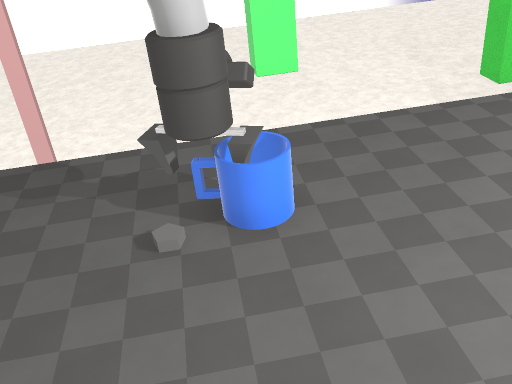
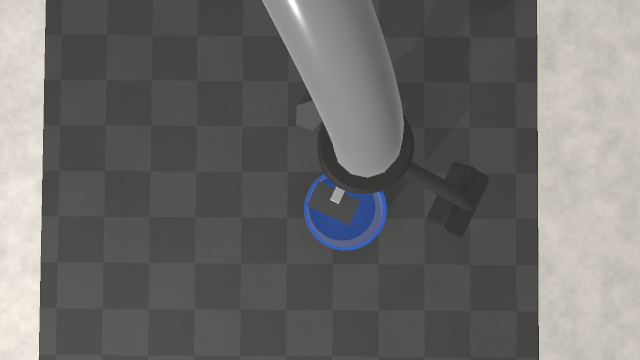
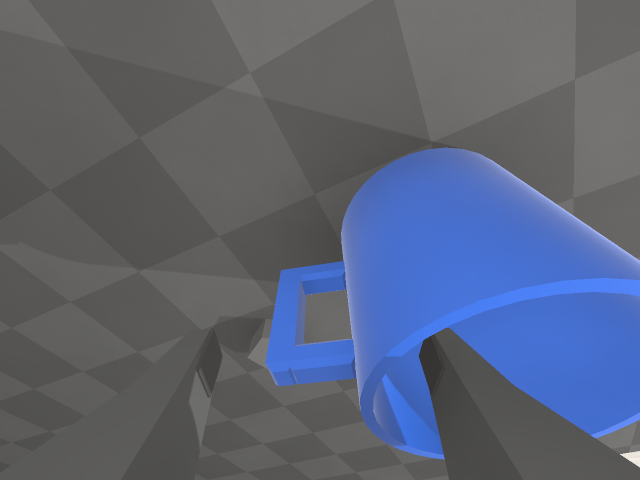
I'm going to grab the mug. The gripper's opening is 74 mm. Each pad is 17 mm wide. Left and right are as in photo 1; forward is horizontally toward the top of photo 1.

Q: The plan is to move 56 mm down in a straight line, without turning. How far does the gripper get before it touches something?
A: About 21 mm
